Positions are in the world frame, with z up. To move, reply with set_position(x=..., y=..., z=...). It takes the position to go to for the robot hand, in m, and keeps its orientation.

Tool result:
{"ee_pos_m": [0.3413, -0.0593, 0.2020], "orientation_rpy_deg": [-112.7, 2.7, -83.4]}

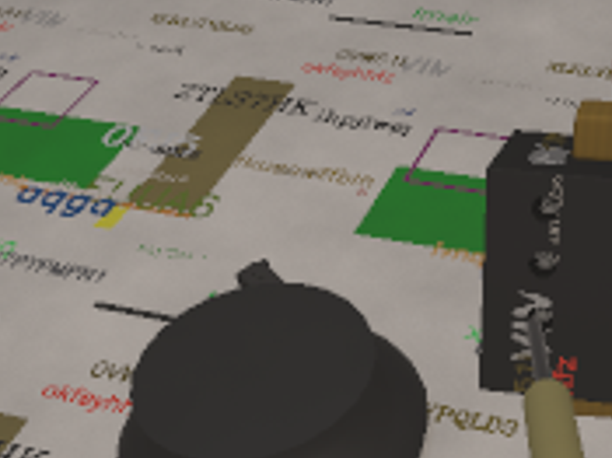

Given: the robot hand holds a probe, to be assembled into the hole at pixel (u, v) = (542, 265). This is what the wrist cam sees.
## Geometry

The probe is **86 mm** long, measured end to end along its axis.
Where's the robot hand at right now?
[0.3413, -0.0593, 0.2020]
